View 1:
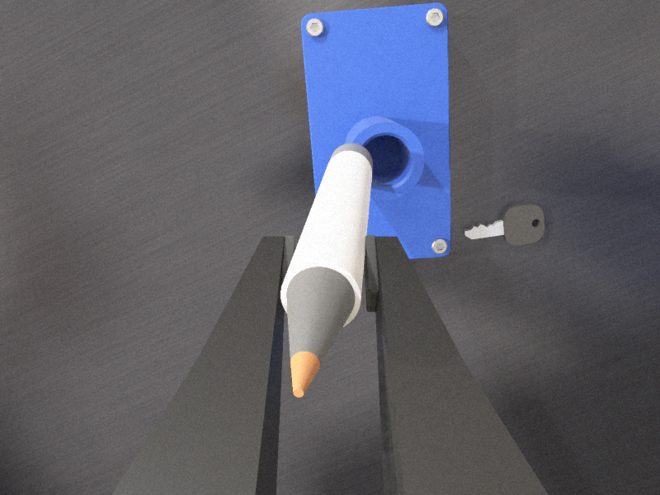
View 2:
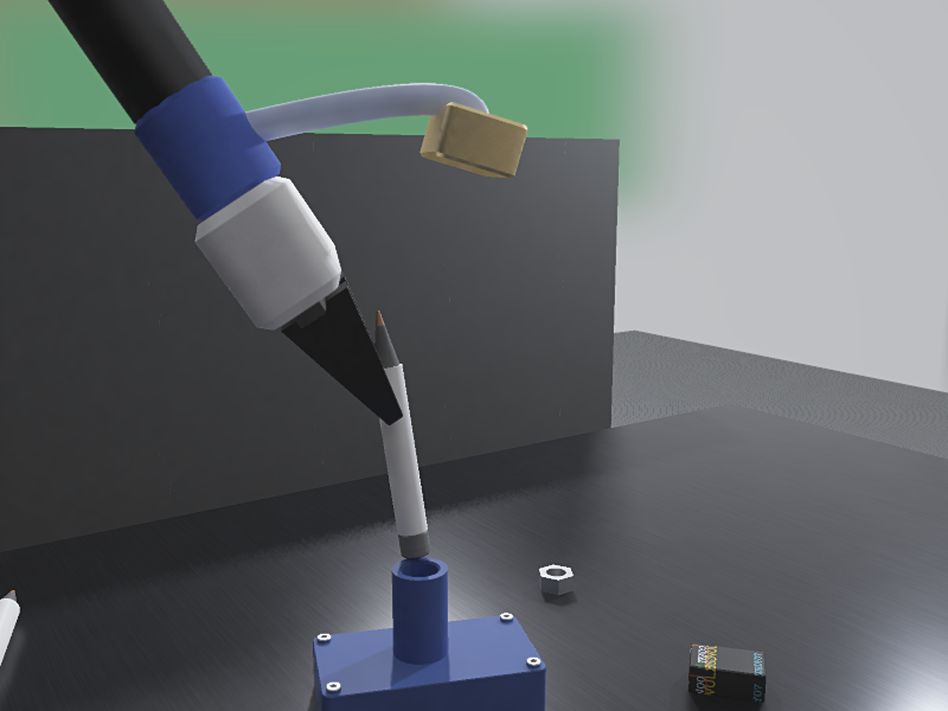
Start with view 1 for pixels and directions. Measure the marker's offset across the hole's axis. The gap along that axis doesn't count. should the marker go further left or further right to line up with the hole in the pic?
further right
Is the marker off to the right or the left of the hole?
It's off to the left.
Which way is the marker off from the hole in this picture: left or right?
left
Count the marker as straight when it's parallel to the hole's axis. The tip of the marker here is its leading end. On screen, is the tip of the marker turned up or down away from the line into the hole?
up
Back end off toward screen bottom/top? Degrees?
Toward screen bottom, 8°
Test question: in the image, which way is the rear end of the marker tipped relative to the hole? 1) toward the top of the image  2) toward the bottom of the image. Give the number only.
2
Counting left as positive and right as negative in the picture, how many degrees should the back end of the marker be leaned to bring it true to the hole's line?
-6°
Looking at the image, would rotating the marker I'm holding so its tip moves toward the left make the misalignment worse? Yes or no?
No
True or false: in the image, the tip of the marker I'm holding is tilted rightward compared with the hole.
True
